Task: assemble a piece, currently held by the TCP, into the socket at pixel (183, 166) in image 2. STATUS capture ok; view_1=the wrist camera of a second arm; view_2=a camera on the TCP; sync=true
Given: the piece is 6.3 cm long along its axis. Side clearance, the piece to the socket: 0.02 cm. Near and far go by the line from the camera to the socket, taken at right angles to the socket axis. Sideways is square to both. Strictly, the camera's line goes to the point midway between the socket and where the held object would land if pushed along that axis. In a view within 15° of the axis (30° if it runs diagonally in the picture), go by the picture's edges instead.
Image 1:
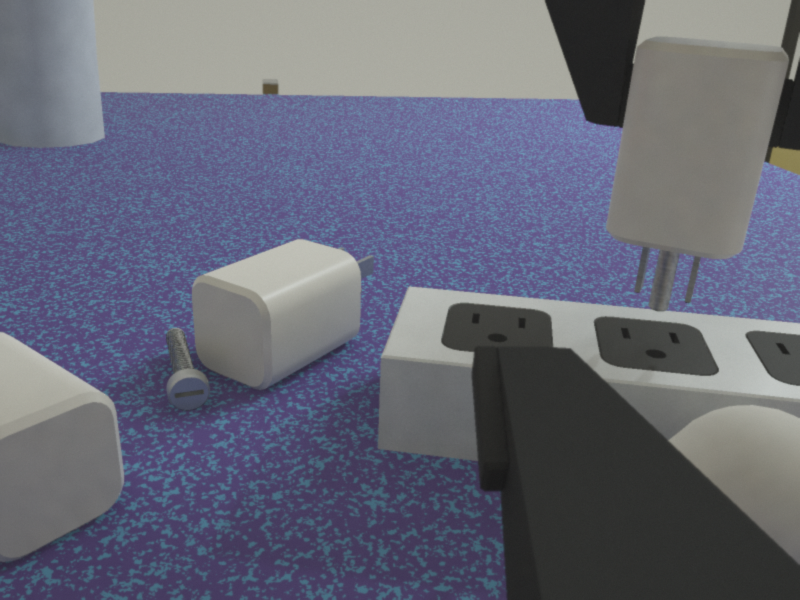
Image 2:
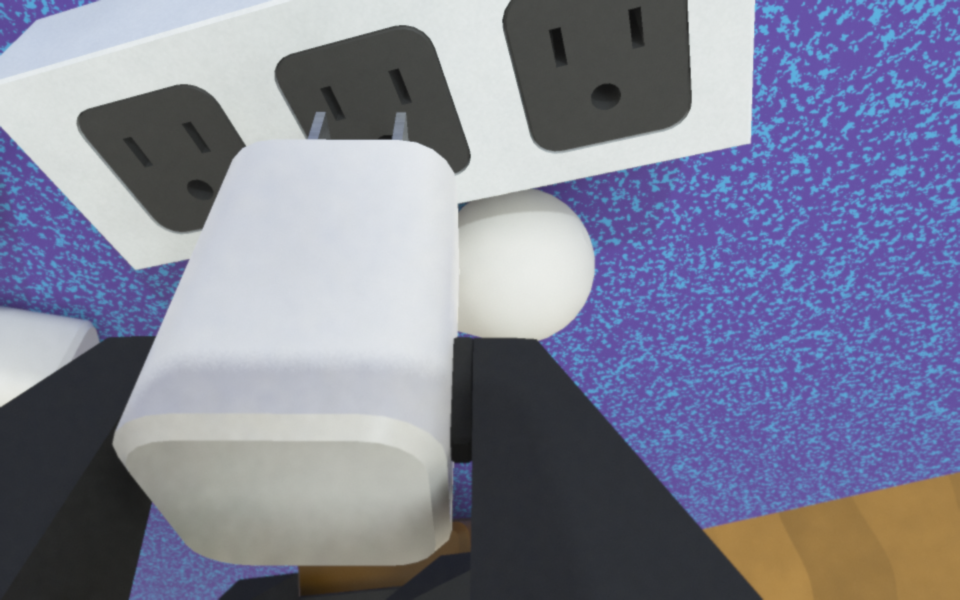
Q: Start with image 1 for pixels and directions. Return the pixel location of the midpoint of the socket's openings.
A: x=498, y=328
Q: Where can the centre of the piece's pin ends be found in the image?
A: x=660, y=300
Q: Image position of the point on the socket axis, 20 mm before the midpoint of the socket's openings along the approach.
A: x=505, y=258
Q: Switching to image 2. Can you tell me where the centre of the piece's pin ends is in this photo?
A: x=367, y=154
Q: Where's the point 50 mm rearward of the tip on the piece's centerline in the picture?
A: x=317, y=405
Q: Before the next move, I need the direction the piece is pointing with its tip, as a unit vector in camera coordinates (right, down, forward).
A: [0.00, -0.73, 0.68]
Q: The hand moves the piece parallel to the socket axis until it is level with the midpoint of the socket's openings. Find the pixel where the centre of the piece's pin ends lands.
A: x=376, y=115
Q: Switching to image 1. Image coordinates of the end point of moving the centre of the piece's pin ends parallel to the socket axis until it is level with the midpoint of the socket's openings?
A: x=652, y=342
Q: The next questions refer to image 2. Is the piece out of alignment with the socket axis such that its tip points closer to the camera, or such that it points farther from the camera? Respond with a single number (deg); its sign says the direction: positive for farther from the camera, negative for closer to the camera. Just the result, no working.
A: +1.1
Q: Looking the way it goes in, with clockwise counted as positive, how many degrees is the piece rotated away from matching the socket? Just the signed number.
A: +15.8
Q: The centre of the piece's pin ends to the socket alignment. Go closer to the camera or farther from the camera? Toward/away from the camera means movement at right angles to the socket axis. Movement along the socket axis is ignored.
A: farther
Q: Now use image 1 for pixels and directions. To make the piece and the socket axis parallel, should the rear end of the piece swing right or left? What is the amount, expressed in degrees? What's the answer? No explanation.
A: left, 1.0°
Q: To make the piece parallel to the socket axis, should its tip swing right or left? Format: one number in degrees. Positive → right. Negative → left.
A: +1.0
